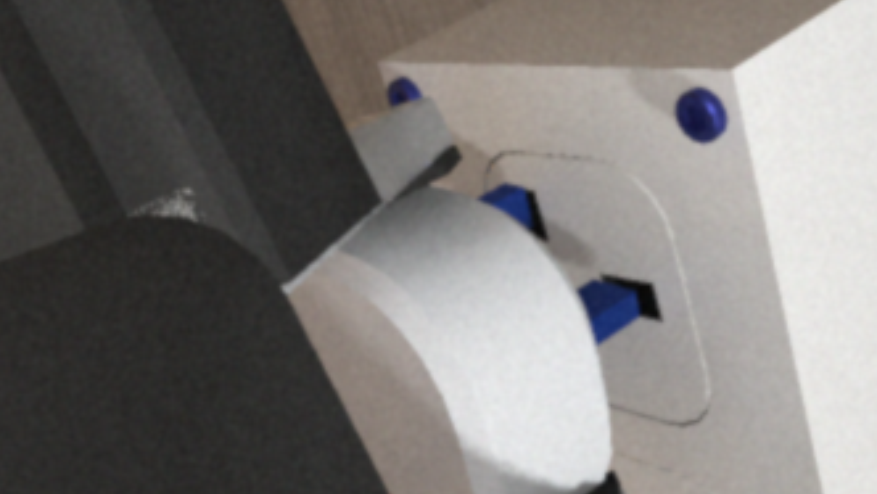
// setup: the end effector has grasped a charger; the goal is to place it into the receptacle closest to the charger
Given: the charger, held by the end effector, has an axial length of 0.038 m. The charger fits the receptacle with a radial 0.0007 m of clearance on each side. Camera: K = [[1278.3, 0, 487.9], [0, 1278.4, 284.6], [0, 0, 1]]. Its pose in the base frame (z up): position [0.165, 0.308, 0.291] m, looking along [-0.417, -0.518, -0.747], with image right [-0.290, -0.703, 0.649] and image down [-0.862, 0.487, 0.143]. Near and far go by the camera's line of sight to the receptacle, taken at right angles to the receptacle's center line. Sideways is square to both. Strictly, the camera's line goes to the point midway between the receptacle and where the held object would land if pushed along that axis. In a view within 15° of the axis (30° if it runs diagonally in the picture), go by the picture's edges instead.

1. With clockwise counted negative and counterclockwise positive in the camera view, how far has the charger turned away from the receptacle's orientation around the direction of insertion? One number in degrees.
-4°
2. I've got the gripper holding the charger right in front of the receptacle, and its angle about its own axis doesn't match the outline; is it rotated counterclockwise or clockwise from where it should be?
It's rotated 4° clockwise from where it should be.
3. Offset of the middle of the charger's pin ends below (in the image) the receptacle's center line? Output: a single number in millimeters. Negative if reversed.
-1.6
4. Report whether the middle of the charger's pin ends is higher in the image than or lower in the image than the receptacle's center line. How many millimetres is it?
1.6 mm higher
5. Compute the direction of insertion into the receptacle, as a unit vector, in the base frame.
[-0.02, -1.00, 0.00]
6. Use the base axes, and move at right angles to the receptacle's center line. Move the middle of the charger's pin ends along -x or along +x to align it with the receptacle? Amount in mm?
1.8 mm -x
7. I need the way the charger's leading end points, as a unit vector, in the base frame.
[-0.04, -1.00, 0.03]
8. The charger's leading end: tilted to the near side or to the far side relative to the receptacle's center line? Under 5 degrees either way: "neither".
neither
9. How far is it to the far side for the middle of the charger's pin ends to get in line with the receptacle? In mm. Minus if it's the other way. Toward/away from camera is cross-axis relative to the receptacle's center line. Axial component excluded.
+0.9
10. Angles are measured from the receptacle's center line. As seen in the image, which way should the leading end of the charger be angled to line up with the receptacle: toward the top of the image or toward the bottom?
top
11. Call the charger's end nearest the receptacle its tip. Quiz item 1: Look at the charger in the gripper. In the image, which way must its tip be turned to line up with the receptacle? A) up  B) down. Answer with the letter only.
A
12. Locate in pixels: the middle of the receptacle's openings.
(592, 289)
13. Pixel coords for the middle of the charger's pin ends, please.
(580, 284)
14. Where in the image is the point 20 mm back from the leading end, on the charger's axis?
(477, 350)
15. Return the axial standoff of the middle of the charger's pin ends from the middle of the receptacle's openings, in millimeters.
1.7
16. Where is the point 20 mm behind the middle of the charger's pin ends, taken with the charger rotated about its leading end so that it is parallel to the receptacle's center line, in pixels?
(481, 354)
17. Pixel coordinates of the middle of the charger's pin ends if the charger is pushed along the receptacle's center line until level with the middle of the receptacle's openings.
(589, 278)
